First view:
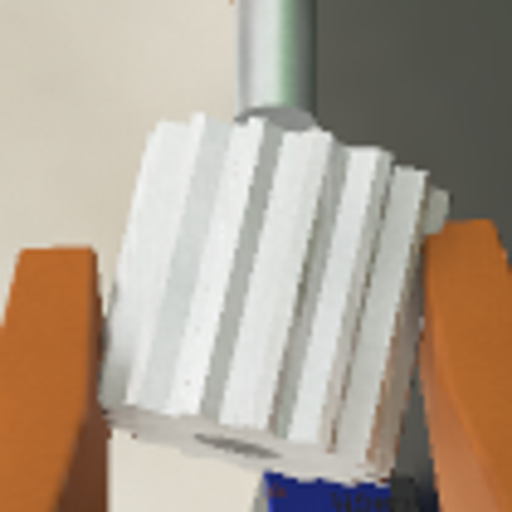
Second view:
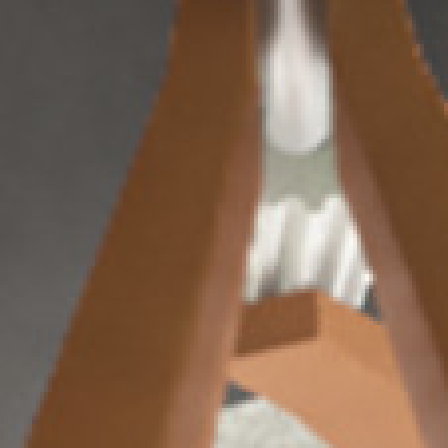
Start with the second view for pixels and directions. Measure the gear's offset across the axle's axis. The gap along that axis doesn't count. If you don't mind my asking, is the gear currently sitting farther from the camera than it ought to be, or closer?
farther
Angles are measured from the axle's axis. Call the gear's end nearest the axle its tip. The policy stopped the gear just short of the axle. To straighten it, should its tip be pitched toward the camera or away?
Its tip should be pitched toward the camera.
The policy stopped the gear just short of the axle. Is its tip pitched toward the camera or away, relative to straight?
Its tip is pitched away from the camera.
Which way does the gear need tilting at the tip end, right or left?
Left
